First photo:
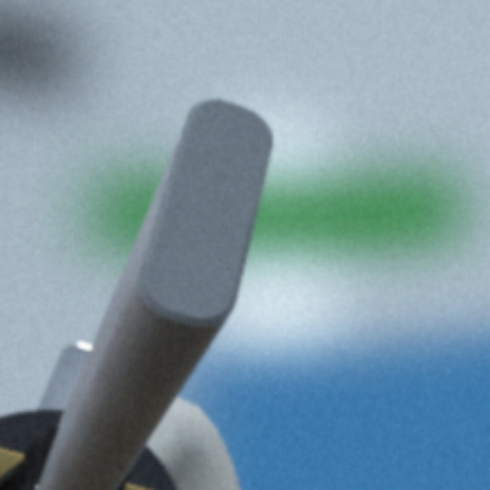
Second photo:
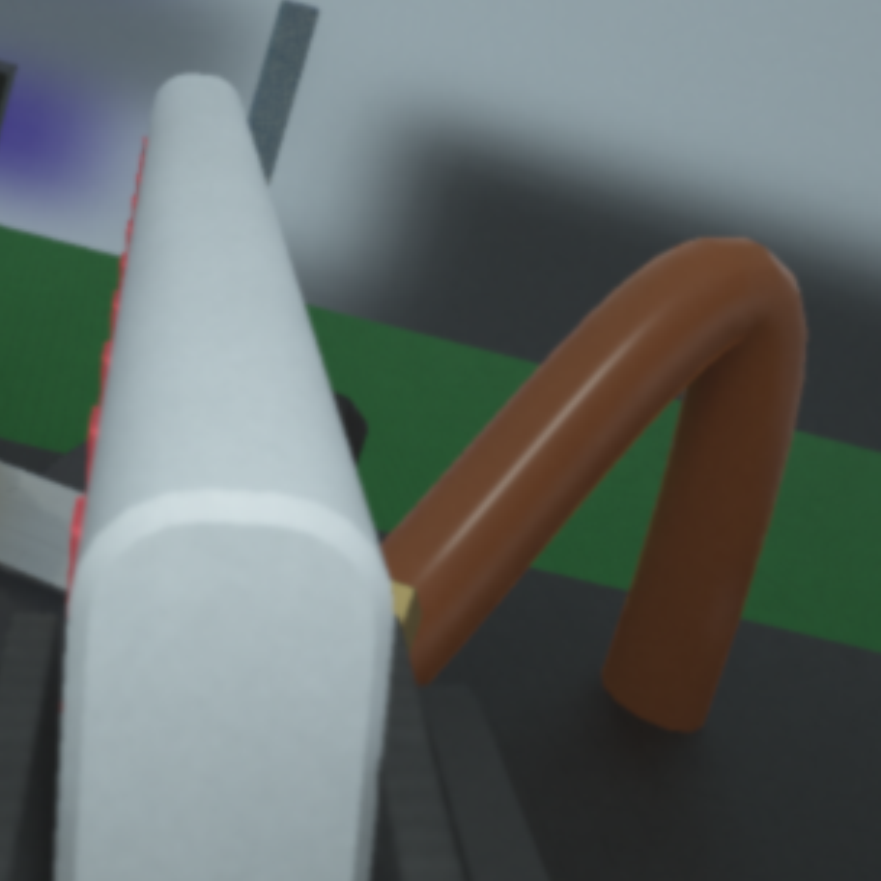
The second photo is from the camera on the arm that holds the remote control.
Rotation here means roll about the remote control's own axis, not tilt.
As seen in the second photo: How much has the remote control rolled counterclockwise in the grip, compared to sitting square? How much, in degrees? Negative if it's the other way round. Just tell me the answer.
-4

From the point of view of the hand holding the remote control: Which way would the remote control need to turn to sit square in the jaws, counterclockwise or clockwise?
Counterclockwise

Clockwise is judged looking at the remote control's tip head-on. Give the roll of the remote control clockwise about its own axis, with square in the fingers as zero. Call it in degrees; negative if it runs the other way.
-4

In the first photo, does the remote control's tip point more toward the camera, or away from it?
Toward

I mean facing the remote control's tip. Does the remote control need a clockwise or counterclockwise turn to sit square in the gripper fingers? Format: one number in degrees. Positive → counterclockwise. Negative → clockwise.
-4
